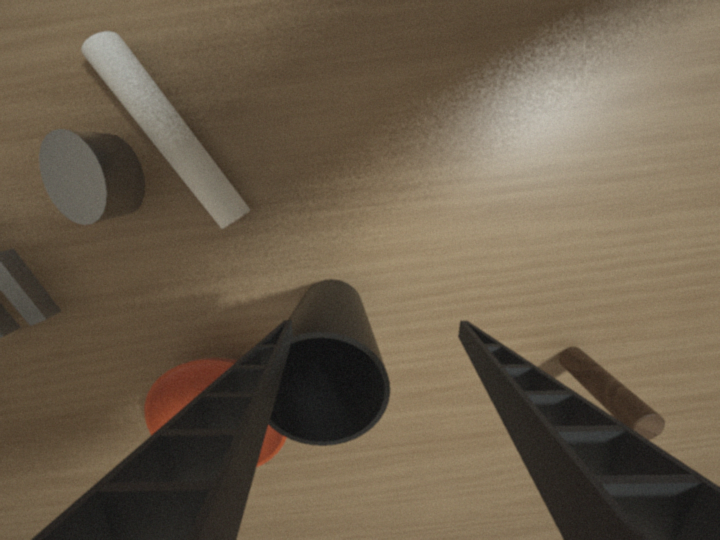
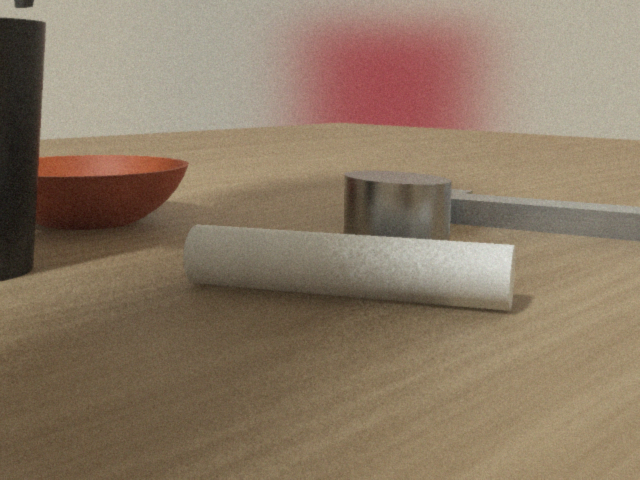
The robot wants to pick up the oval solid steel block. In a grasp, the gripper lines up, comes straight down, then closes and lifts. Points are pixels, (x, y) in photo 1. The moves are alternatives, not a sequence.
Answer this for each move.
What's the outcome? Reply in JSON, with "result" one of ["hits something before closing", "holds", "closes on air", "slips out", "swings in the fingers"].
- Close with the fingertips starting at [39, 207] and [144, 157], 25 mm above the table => {"result": "holds"}
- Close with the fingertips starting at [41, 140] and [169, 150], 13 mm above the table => {"result": "hits something before closing"}
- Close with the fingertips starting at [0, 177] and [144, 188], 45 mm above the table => {"result": "closes on air"}
